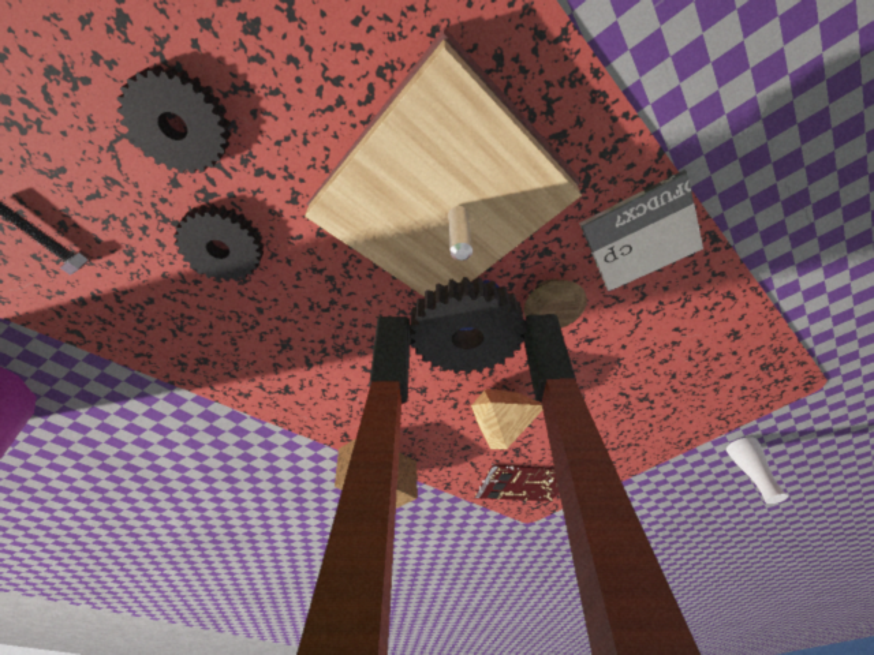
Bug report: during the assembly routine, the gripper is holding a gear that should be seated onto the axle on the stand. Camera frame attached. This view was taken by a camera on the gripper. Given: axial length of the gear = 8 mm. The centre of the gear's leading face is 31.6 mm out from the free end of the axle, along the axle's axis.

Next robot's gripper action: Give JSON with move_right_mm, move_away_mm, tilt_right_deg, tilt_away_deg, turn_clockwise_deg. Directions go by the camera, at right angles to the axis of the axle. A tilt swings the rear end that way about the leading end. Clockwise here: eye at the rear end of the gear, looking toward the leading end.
{"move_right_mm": 0.1, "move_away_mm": -0.1, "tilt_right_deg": 0, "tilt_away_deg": 0, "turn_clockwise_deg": 0}

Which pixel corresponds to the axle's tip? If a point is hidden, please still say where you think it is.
(461, 254)

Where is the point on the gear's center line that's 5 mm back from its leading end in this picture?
(467, 332)

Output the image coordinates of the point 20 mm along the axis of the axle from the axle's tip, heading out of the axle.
(464, 293)

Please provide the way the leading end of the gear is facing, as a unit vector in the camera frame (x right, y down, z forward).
[-0.01, -0.72, 0.69]

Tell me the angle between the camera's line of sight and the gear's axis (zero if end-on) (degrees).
46 degrees

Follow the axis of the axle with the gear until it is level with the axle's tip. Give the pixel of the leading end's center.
(461, 254)

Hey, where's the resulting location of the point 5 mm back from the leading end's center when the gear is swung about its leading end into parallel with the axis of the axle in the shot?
(467, 332)
